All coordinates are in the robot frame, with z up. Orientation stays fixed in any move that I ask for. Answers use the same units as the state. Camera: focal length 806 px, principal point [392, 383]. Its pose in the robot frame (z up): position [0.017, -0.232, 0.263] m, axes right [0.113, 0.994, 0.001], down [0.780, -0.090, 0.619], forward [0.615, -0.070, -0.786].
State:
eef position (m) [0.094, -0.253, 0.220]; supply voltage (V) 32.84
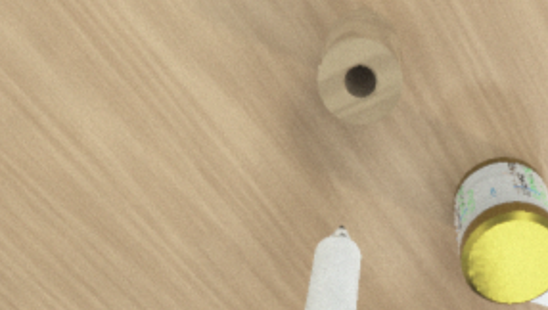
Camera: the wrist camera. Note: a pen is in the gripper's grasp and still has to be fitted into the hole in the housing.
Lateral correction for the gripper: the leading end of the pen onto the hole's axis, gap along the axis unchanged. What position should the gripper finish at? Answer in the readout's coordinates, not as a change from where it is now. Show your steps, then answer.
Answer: Now at [0.094, -0.253, 0.220]
Move by [-0.001, 0.001, 0.000]
x: 0.094 - 0.001 = 0.093
y: -0.253 + 0.001 = -0.252
z: 0.220 + 0.000 = 0.220
Final answer: [0.093, -0.252, 0.220]

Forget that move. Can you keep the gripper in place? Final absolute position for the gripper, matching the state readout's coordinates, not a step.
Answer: [0.094, -0.253, 0.220]
